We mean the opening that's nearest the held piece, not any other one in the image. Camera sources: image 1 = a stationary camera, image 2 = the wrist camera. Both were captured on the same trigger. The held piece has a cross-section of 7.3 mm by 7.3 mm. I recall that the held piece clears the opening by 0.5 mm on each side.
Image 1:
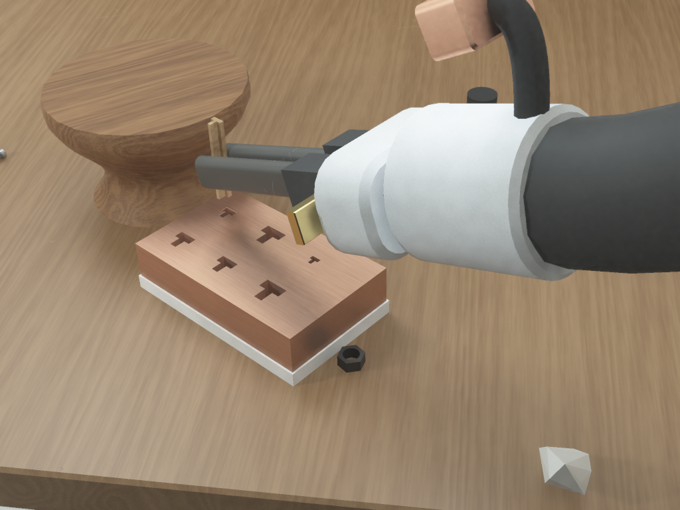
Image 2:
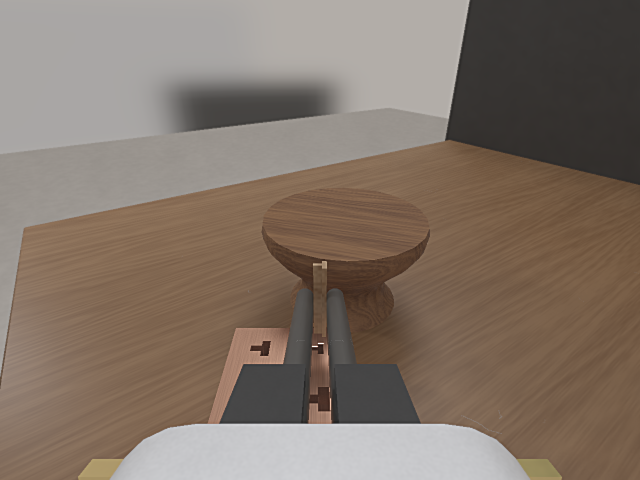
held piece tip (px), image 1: (222, 195)
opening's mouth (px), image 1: (226, 213)
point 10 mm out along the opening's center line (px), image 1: (224, 198)
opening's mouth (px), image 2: (316, 348)
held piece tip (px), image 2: (320, 332)
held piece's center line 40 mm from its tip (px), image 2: (320, 278)
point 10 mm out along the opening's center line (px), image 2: (316, 336)
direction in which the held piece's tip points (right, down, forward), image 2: [0.00, 0.87, 0.49]
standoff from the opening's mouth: 0.0094 m
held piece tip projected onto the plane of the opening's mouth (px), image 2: (320, 343)
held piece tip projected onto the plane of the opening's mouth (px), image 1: (224, 209)
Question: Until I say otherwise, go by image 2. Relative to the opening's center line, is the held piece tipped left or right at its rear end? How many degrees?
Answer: 0 degrees
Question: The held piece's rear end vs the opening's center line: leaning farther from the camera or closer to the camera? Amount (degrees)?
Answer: 0 degrees
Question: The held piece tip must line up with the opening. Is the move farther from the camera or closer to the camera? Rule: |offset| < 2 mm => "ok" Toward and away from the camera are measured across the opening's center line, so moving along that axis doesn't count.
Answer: closer
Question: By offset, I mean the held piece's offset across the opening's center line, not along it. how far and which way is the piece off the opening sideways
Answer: 1.9 mm right
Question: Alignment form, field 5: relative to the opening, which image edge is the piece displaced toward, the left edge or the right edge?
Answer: Right edge
